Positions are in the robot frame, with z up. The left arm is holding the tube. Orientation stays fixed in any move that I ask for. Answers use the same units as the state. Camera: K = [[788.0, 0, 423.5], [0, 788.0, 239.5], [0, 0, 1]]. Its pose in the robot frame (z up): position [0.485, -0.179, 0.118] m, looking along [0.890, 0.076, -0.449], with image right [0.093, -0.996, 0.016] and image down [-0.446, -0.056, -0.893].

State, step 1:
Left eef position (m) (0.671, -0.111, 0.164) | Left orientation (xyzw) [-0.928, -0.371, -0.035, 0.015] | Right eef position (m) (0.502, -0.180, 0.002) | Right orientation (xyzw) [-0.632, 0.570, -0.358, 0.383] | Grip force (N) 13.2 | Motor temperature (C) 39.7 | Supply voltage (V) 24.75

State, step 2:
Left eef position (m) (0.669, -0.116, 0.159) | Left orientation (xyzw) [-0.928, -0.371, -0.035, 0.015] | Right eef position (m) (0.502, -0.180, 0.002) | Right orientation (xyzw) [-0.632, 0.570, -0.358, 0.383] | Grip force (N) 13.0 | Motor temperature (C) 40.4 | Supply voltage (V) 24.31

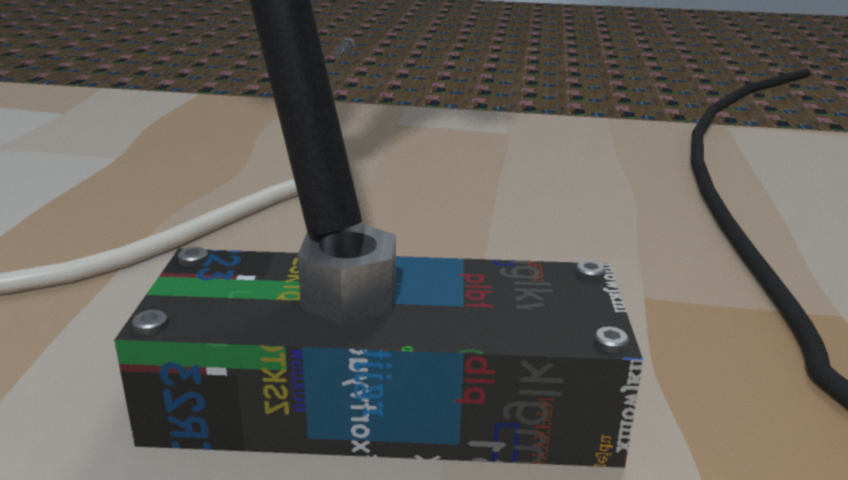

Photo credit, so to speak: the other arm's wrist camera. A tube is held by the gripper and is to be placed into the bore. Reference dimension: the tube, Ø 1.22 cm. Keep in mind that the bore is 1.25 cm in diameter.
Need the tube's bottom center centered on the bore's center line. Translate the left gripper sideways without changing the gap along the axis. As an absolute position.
(0.665, -0.119, 0.159)
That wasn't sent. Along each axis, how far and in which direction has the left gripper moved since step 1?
(-0.002, -0.005, -0.005)
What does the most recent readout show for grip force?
13.0 N
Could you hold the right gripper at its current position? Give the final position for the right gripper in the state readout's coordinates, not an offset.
(0.502, -0.180, 0.002)
